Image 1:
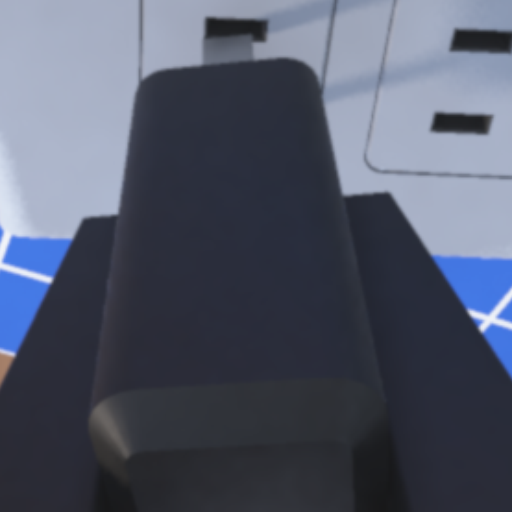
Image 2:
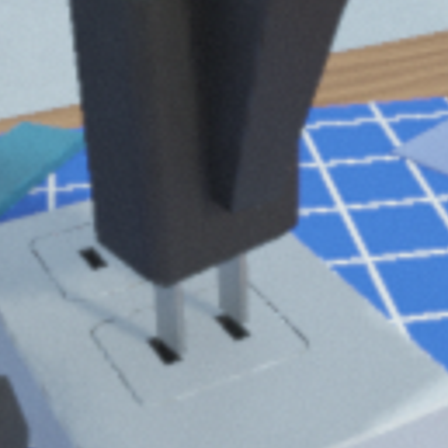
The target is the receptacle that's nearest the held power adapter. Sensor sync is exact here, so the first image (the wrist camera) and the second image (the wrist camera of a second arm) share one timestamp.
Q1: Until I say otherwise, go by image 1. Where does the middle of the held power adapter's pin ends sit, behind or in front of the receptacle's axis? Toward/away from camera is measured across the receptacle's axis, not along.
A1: behind
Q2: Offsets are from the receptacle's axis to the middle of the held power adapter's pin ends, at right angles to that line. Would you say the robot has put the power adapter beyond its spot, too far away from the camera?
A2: Yes
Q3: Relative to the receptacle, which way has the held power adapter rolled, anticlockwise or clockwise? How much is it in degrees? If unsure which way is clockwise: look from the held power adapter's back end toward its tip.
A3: 9° anticlockwise
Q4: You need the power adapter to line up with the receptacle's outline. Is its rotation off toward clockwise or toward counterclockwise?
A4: It's off toward counterclockwise.
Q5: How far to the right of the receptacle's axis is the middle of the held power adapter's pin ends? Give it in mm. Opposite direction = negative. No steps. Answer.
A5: -0.1
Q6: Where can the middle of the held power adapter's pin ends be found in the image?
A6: (232, 83)
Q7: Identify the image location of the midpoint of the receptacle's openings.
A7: (232, 72)
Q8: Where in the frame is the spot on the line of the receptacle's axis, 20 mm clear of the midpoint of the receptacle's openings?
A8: (236, 161)
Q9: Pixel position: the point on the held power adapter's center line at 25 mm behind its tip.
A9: (237, 201)
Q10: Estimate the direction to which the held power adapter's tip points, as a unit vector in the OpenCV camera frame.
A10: [0.02, -0.56, 0.83]
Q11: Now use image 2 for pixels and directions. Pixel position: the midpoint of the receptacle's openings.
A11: (198, 337)
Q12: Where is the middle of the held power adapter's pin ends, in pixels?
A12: (203, 330)
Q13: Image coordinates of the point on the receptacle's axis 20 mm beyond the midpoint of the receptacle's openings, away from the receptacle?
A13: (193, 236)
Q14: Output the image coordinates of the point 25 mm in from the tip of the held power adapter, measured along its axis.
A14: (197, 201)
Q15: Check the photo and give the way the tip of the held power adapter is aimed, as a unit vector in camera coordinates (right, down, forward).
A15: [0.01, 0.83, 0.55]
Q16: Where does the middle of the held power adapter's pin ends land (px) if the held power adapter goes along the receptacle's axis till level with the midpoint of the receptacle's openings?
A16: (203, 336)
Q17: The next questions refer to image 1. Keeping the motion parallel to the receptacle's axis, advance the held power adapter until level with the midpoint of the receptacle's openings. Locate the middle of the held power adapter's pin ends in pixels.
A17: (232, 78)
